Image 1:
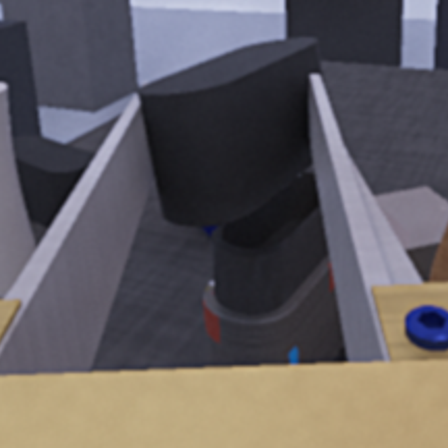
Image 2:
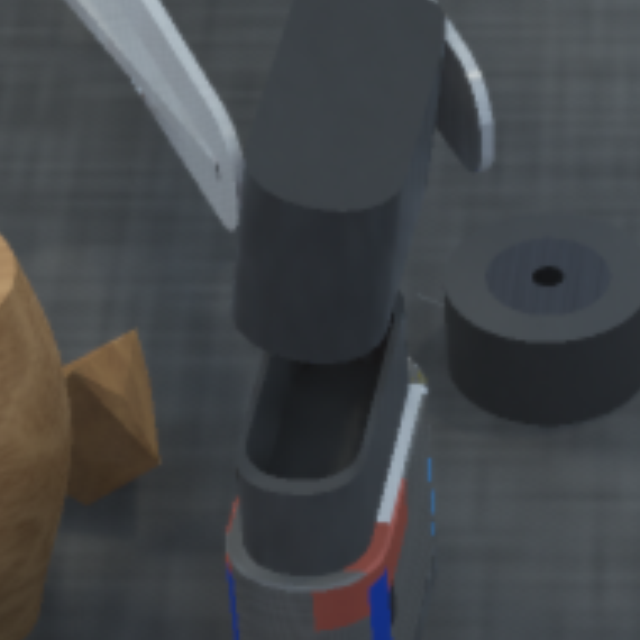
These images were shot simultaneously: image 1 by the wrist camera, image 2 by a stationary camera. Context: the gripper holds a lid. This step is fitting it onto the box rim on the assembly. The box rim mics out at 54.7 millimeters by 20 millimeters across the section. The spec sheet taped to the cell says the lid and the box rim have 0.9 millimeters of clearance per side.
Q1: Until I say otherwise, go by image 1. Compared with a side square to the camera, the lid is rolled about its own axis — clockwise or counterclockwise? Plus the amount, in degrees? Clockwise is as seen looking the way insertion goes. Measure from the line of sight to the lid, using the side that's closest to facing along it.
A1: 35° clockwise

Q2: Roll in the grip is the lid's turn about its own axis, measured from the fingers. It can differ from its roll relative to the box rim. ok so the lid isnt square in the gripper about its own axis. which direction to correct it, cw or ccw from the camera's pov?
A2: ccw

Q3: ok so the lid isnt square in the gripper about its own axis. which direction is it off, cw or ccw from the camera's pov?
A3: cw

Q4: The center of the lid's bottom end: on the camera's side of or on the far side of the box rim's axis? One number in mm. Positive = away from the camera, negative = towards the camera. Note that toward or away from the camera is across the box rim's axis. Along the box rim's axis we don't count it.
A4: -12.9

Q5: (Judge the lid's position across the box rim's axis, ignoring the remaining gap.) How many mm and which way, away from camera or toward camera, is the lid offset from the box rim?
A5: 12.9 mm toward the camera.

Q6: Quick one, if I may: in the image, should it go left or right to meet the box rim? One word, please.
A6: right

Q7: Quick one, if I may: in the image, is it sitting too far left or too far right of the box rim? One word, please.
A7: left

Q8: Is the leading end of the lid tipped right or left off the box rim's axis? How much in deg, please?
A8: 7° right

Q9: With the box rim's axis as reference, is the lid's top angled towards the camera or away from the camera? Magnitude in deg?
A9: 4° away
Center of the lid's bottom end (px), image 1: [254, 176]
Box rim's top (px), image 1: [283, 206]
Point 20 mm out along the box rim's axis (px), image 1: [281, 138]
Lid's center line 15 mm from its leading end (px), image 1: [245, 119]
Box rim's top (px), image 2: [321, 378]
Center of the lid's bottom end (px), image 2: [331, 242]
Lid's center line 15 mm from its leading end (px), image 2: [339, 165]
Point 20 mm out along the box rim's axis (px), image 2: [313, 275]
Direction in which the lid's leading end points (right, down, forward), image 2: [-0.16, 0.67, 0.72]
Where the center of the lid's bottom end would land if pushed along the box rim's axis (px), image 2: [336, 319]
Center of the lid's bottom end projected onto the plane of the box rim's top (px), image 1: [257, 230]
